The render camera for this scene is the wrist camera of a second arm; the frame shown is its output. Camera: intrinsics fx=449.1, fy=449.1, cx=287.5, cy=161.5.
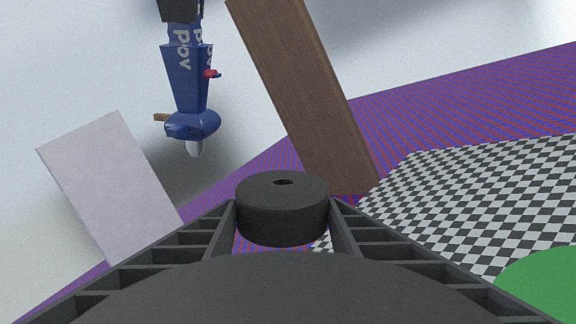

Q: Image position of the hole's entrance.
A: (283, 181)
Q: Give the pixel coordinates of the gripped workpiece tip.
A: (196, 155)
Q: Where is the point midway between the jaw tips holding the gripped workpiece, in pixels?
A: (183, 20)
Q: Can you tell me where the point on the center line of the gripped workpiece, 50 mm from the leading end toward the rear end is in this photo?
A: (184, 23)
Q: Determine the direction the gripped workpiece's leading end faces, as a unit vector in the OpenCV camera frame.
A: [0.01, 0.93, 0.37]
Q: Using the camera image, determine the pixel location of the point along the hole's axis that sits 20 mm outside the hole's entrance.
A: (282, 133)
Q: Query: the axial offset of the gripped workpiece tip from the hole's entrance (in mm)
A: 10.2 mm
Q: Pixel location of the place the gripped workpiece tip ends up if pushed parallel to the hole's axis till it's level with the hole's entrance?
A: (198, 179)
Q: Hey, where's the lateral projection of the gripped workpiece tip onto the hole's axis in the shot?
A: (282, 157)
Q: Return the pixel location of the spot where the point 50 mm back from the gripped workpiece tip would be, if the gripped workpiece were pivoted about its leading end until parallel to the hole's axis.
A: (184, 23)
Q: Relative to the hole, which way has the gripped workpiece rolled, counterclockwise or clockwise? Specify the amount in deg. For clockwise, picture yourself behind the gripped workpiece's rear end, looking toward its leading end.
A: clockwise, 19.2°
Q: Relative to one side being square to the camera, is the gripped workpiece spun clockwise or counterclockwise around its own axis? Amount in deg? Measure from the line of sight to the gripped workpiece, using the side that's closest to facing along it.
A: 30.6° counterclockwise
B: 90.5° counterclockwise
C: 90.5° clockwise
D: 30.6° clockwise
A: D
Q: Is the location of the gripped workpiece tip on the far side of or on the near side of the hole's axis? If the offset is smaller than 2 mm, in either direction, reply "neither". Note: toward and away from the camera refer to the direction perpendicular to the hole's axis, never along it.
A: far side
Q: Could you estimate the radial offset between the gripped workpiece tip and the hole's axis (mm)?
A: 34.3 mm
